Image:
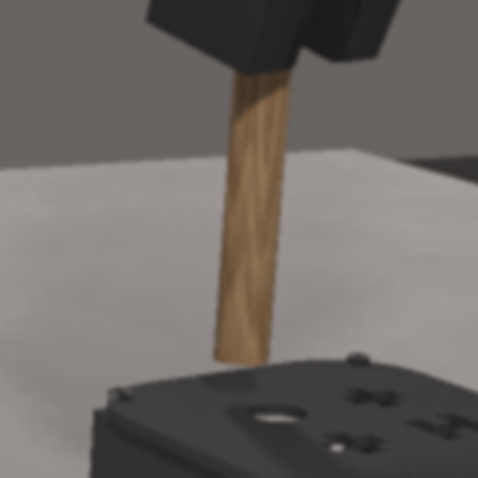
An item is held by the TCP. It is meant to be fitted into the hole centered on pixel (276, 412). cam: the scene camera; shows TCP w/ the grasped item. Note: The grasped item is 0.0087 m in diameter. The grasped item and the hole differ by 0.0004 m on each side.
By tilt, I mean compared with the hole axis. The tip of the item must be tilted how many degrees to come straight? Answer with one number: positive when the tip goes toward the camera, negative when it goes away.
-4°
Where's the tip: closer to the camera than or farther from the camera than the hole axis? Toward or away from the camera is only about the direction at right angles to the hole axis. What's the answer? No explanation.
Farther
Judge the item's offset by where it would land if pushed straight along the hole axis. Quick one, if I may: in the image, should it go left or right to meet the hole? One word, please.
right
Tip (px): x=240, y=360
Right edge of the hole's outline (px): x=308, y=414
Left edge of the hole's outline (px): x=245, y=410
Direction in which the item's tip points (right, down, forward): [-0.02, 0.95, 0.30]
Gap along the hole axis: 6.6 mm
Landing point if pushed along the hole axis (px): x=237, y=401
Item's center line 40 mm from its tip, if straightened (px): x=262, y=99
